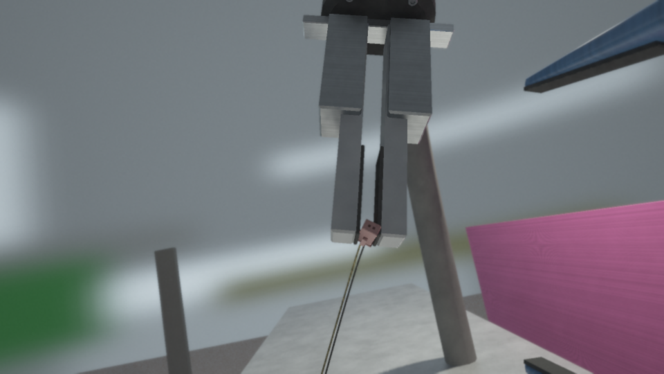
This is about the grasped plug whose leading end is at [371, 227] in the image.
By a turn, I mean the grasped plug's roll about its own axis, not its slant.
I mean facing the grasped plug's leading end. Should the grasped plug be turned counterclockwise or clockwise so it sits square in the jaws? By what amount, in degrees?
counterclockwise, 23°
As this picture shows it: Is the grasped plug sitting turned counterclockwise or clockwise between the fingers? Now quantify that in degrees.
clockwise, 23°
